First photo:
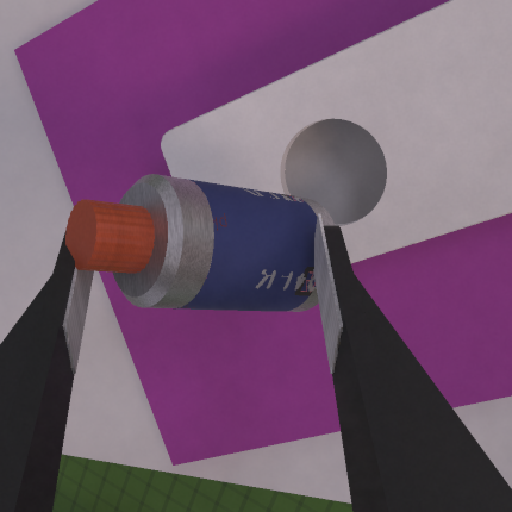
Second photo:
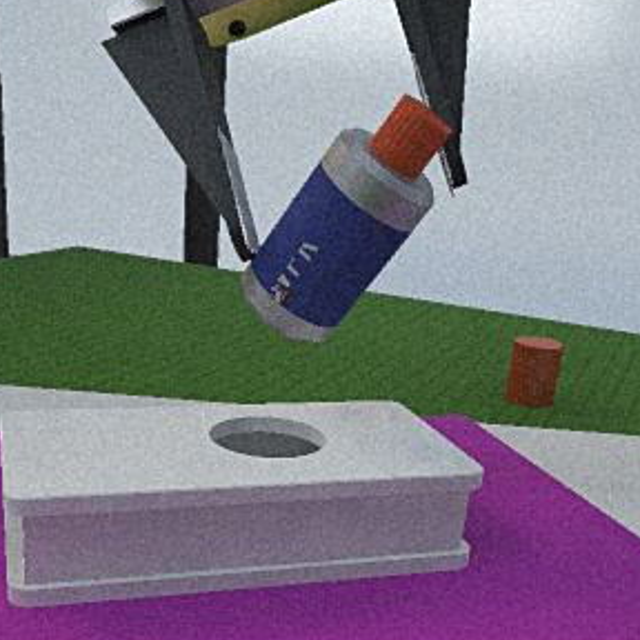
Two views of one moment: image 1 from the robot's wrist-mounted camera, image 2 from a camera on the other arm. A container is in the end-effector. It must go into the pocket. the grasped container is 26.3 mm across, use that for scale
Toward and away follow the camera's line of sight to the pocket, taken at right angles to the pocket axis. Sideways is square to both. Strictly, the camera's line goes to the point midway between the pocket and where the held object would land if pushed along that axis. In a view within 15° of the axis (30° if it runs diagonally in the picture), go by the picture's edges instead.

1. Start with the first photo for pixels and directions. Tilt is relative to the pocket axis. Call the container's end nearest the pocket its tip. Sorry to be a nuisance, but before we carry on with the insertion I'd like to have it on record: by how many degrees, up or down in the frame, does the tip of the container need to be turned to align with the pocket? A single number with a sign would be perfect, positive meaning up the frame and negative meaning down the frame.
+25.6°
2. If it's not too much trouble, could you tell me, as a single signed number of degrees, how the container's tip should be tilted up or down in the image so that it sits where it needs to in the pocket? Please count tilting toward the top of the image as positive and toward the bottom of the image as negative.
+25.6°
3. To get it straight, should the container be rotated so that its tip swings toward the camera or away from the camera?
Away from the camera
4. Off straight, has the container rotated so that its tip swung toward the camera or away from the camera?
Toward the camera
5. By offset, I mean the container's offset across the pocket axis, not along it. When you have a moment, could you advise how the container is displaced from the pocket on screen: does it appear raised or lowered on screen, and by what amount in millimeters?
Lowered, 14.4 mm
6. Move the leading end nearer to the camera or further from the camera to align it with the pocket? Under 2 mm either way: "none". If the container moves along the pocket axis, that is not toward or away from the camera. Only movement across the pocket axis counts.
Nearer
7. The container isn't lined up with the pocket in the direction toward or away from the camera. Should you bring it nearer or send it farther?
Nearer
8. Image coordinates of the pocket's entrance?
(332, 173)
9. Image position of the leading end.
(303, 255)
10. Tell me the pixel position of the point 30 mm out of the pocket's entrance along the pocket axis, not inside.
(300, 185)
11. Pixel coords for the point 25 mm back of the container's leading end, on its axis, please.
(217, 247)
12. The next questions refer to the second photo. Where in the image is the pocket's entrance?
(268, 436)
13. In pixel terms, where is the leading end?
(281, 310)
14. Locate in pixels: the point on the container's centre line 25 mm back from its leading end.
(340, 230)
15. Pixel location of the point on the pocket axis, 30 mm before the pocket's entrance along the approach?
(276, 313)
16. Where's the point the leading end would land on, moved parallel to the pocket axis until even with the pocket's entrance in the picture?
(274, 414)
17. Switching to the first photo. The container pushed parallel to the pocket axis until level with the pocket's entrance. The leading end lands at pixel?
(331, 235)
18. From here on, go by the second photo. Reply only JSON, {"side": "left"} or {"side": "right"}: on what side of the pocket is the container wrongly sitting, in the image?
{"side": "right"}
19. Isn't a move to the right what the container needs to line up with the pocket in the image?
No
